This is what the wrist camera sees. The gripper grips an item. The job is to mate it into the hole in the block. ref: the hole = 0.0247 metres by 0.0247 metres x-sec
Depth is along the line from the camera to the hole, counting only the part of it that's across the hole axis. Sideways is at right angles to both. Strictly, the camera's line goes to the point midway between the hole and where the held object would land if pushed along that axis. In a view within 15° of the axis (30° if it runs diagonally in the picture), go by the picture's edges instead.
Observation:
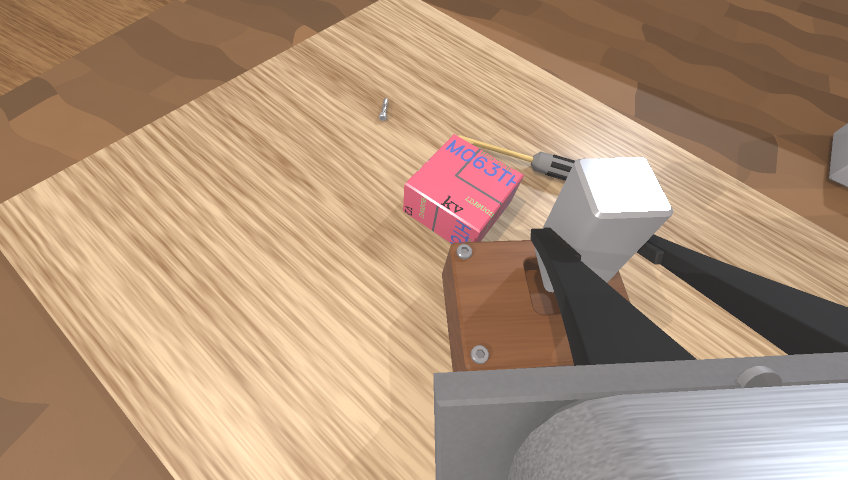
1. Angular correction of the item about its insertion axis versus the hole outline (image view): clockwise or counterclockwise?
counterclockwise

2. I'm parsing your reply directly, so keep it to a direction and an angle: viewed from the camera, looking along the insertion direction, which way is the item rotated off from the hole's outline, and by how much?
clockwise 2°

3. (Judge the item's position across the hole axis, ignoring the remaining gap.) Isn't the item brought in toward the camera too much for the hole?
No

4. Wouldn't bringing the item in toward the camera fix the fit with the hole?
Yes

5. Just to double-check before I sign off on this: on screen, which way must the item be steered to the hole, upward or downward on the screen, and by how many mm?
Downward, 2.5 mm

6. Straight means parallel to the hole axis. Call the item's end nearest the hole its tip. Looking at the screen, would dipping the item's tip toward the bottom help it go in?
No

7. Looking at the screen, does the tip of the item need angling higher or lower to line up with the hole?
Higher
